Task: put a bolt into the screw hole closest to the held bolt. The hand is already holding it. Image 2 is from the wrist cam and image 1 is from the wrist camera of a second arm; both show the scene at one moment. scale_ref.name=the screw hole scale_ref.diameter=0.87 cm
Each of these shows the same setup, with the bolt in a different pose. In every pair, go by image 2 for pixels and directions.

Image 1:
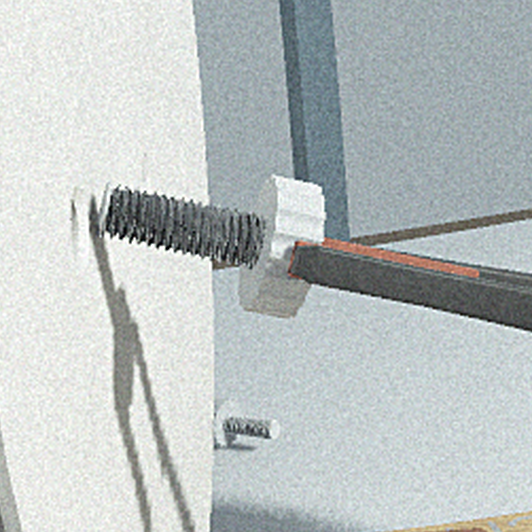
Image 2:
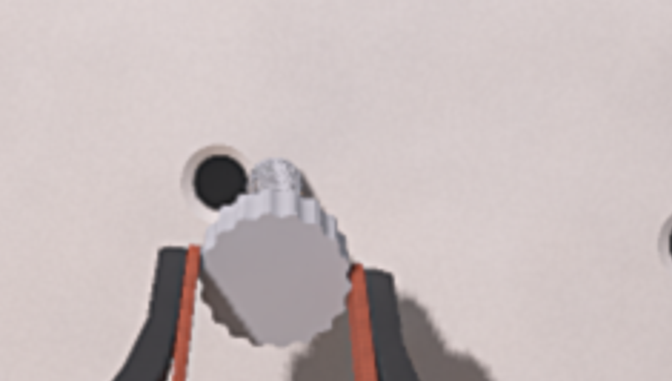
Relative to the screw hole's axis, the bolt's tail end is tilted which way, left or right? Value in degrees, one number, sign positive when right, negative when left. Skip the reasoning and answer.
10
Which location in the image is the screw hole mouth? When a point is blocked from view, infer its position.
(218, 184)
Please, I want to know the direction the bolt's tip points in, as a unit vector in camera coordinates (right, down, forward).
[0.04, -0.31, 0.95]

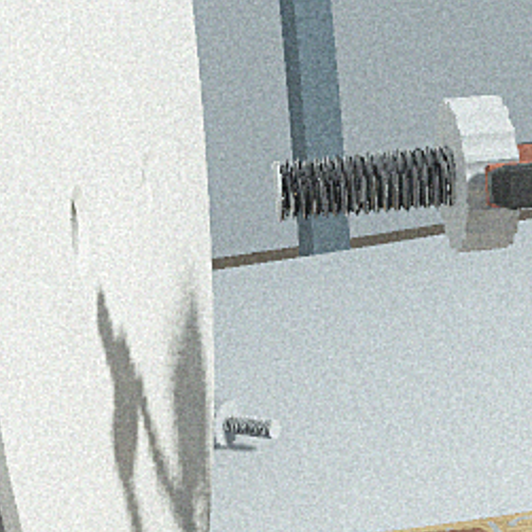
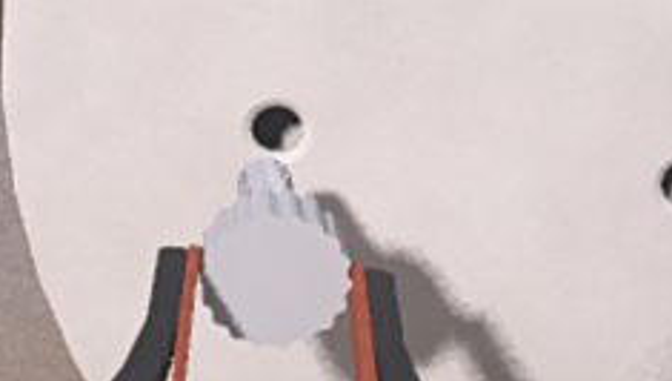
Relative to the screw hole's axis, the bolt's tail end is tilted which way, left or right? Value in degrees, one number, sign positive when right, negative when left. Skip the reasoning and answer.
4
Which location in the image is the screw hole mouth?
(277, 132)
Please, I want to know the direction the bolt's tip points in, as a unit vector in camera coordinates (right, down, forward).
[-0.02, -0.31, 0.95]
